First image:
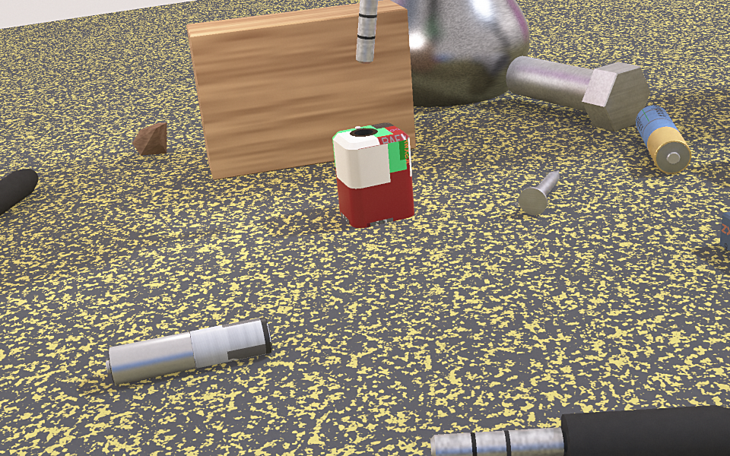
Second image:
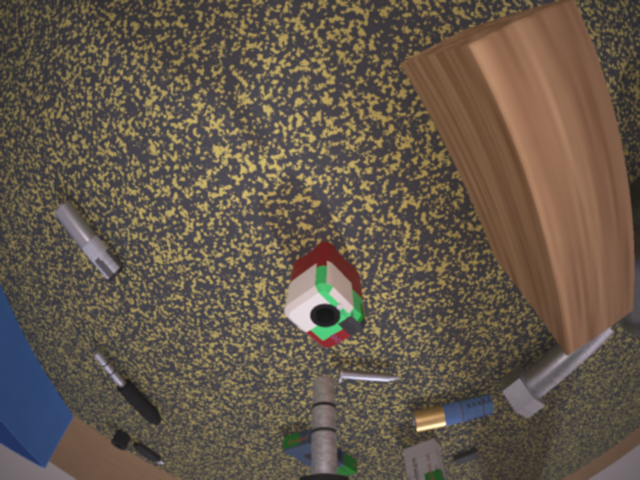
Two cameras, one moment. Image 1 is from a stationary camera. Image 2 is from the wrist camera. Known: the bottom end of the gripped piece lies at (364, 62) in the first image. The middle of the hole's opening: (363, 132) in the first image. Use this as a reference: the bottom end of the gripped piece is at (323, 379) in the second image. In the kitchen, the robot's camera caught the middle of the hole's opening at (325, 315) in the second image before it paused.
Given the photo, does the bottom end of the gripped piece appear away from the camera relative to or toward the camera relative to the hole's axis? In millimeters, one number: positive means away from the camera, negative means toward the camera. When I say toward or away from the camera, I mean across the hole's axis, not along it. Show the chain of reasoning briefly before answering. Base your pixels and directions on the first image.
The first image: leading end at (364, 62), hole at (363, 132)
The second image: leading end at (323, 379), hole at (325, 315)
Let g be the gap along the axis, d the offset away from the first image's camera, and s the offset to the right in the first image
s ≈ 2.4 mm
In the first image it looks 25.0 mm out along the axis: 0.96 g + 0.3 d = 25.0
In the second image it looks 0.1 mm across the axis (right is positive): 0.93 d + 0.37 s = 0.1
Solving: g = 26.3 mm, d = -0.8 mm
Answer: -0.8
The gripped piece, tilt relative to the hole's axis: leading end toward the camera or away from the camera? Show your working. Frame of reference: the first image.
Leading end at (364, 62)
20 mm back along its center line: (368, 6)
If it were straight, that would be at (359, 6)
The difference has a component of 0.3 px toward the camera
At about 0.48 px/mm, that's 0.3 / 0.48 = 0.6 mm
Its back end leans asin(0.6 / 20) = 2° that way, so its leading end points away from the camera
Answer: Away
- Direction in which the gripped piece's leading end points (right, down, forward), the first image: [-0.08, 0.91, 0.42]
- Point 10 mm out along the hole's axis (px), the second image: (324, 335)
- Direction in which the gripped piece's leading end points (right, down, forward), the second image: [0.00, -0.57, 0.82]
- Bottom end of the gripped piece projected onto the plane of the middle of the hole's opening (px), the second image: (325, 321)
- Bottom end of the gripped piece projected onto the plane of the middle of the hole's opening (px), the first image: (370, 132)
